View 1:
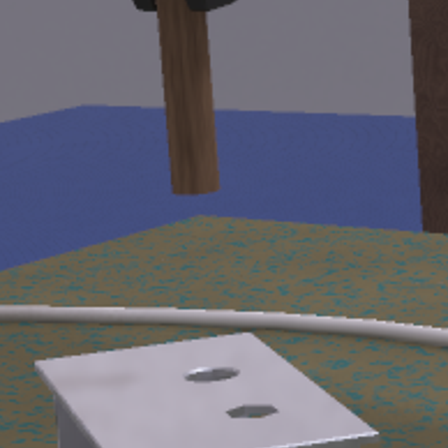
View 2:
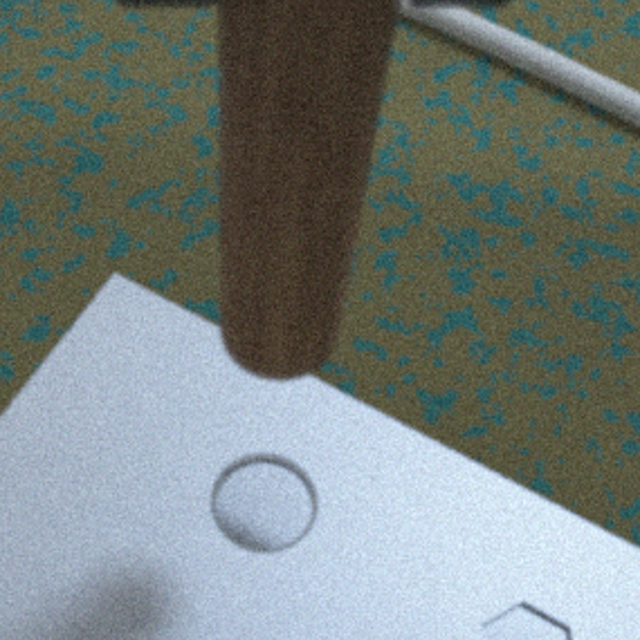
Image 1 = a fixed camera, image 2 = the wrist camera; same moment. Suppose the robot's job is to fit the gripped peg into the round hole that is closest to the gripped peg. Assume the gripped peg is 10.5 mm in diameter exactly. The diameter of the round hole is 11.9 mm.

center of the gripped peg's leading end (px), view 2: x=279, y=328
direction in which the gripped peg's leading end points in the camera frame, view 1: [0.08, 0.98, 0.19]
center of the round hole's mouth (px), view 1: x=211, y=374

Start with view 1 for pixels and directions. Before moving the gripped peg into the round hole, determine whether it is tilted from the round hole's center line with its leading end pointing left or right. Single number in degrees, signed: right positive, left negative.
0
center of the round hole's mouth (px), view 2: x=264, y=501

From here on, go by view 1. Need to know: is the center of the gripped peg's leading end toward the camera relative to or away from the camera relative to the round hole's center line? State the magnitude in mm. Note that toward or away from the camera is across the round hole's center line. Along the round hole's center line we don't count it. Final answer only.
0.0 mm
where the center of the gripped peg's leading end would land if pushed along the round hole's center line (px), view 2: x=264, y=501
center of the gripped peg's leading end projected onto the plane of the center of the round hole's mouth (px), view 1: x=211, y=374
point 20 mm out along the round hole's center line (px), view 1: x=203, y=286
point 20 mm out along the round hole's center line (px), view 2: x=270, y=431
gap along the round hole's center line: 41.3 mm
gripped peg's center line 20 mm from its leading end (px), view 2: x=292, y=187
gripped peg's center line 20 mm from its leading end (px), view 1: x=188, y=99
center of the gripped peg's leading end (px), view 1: x=196, y=190
